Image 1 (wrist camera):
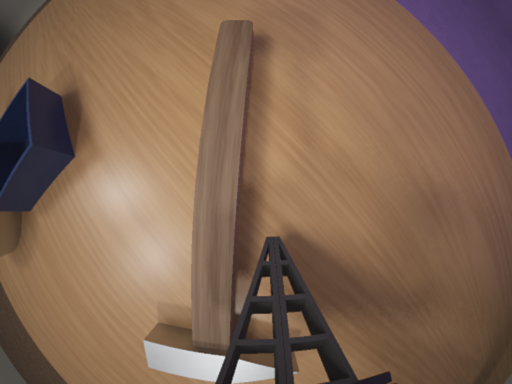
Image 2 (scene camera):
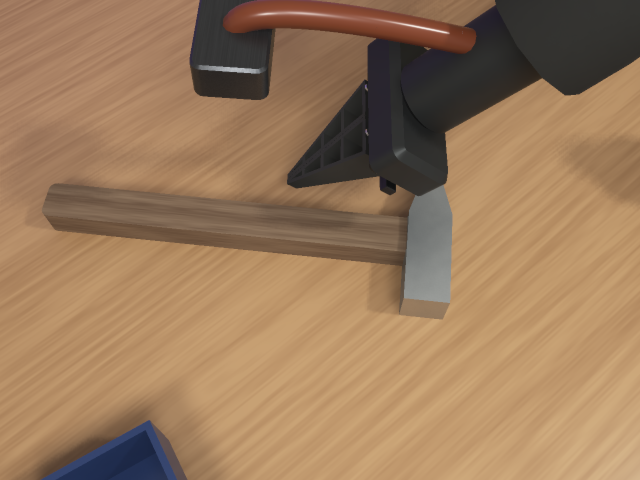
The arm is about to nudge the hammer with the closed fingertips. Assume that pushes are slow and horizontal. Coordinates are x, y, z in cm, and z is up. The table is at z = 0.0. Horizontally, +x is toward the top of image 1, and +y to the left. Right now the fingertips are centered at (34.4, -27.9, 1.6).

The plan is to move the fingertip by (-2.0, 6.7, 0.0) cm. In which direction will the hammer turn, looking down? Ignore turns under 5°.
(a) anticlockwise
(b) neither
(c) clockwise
a
